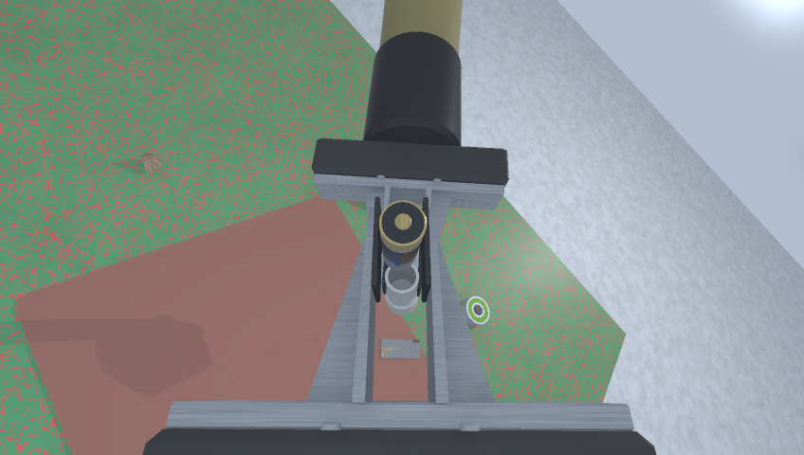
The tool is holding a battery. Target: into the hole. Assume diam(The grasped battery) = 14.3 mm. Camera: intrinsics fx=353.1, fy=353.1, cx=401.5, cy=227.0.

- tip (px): (399, 254)
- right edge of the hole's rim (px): (416, 276)
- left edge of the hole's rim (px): (387, 276)
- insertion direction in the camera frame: [0.00, 0.43, 0.90]
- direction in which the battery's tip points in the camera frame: [-0.03, 0.26, 0.96]
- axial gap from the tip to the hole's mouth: 37.8 mm
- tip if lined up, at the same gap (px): (402, 250)
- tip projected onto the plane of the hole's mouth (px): (399, 280)
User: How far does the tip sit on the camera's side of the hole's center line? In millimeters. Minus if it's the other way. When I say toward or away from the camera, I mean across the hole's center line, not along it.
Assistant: 2.0
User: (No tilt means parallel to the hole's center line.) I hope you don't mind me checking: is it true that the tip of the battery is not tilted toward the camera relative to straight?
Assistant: Yes
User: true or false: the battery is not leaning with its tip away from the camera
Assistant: false
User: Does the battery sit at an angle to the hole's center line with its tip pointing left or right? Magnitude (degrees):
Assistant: 1 degree left
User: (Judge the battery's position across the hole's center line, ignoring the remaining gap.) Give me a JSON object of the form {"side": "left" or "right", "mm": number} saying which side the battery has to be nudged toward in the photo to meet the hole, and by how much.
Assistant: {"side": "right", "mm": 1.3}
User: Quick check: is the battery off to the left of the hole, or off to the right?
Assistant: It's off to the left.
